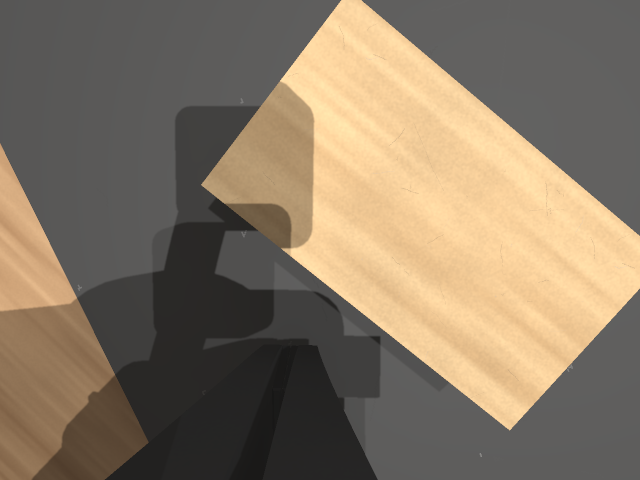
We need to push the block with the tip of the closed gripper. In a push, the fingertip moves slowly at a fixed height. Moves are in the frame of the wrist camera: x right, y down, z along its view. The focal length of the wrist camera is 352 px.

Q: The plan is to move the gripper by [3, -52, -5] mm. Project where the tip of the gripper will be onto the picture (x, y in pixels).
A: [298, 191]

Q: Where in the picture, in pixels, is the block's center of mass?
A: [416, 219]

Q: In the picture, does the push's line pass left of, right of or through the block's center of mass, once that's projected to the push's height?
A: Left of it

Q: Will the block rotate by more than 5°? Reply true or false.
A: true

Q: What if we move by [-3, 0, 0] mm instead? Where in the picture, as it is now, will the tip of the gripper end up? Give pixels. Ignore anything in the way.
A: [280, 365]
